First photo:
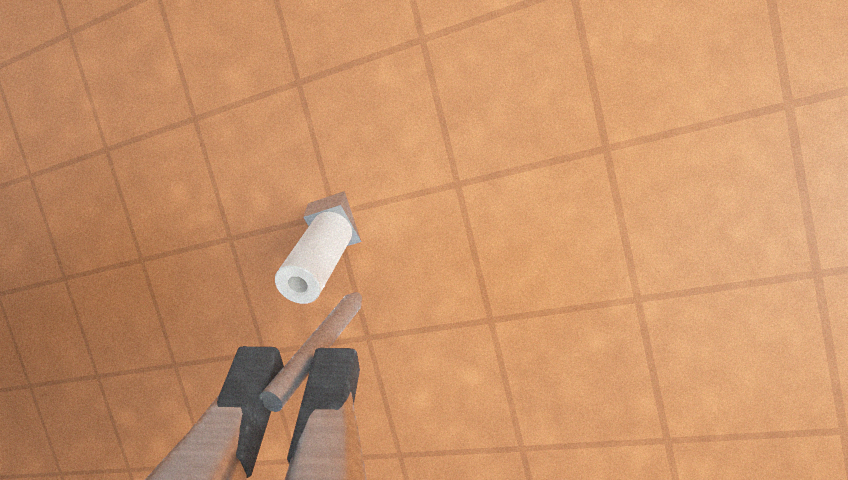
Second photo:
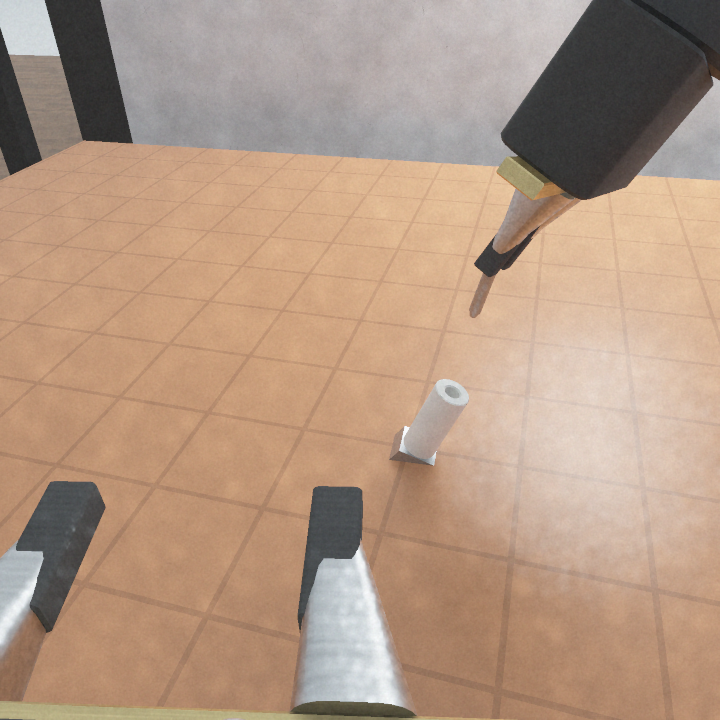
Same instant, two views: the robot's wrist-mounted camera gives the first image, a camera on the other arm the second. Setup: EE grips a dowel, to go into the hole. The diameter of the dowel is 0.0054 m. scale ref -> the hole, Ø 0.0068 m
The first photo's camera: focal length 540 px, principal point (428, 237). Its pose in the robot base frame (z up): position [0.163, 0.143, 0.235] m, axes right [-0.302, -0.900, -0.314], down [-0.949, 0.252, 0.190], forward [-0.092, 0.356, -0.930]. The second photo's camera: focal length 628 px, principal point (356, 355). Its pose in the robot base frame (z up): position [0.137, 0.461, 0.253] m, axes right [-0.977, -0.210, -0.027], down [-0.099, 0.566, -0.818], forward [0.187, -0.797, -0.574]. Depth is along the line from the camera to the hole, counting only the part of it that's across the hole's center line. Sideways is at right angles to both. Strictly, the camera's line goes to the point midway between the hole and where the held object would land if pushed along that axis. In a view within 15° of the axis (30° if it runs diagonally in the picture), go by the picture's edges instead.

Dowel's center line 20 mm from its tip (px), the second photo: (487, 279)
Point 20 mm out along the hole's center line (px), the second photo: (474, 357)
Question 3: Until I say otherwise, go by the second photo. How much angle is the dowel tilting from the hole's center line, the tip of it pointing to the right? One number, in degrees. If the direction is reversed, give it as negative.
7
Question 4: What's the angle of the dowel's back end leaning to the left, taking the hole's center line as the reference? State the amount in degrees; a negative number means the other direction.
7
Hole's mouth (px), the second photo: (452, 391)
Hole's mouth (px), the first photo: (297, 285)
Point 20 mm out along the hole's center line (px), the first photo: (271, 326)
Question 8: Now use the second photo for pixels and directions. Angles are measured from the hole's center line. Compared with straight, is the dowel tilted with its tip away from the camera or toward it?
It's tilted with its tip away from the camera.
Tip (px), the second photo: (472, 316)
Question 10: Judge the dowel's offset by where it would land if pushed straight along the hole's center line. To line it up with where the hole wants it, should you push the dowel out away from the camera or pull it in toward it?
Pull in
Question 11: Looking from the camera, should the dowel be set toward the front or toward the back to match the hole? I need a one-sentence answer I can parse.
It should be set toward the front.
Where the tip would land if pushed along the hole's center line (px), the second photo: (453, 348)
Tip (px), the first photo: (357, 296)
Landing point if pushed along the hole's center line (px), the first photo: (375, 256)
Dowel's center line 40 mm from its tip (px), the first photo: (277, 393)
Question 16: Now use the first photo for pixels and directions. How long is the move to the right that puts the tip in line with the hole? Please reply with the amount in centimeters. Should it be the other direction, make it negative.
-1.73
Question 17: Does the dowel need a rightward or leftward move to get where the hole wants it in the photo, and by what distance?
Leftward, 17.3 mm
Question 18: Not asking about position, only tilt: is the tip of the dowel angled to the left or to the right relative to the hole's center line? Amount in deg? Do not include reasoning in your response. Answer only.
Right, 10 degrees
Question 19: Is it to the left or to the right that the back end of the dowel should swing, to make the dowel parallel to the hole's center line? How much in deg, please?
Right, 10 degrees
